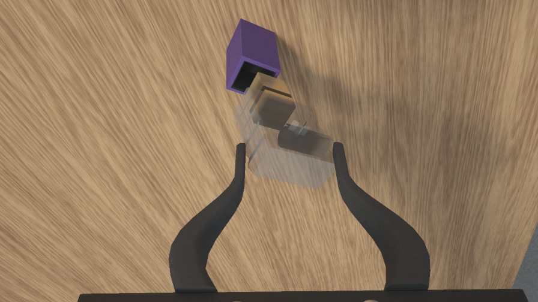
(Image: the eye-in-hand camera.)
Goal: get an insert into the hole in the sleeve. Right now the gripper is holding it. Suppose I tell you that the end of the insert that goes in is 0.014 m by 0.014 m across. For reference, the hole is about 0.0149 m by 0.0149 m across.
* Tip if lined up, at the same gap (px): (253, 83)
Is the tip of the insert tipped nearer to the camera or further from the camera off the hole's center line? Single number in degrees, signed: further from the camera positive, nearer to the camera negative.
1
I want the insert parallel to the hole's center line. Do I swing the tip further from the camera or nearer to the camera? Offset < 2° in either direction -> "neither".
neither
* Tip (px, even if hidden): (263, 87)
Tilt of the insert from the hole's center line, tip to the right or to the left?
Left
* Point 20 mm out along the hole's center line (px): (255, 106)
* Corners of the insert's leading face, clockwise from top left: (258, 71), (282, 80), (269, 102), (245, 94)
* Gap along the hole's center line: 2.7 mm
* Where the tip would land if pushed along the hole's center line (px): (263, 84)
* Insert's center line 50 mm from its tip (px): (291, 157)
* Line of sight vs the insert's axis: 35°
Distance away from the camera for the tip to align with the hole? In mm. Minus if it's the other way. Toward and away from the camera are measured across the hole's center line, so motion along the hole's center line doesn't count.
-2.8
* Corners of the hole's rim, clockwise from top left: (245, 62), (274, 73), (260, 96), (232, 87)
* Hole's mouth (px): (253, 80)
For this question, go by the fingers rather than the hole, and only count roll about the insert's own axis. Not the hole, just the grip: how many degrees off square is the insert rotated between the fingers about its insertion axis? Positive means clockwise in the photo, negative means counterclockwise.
28°
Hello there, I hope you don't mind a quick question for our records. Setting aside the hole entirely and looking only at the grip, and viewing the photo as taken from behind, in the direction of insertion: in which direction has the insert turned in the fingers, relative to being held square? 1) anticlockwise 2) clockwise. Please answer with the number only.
2
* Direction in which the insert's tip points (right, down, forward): [-0.22, -0.66, 0.72]
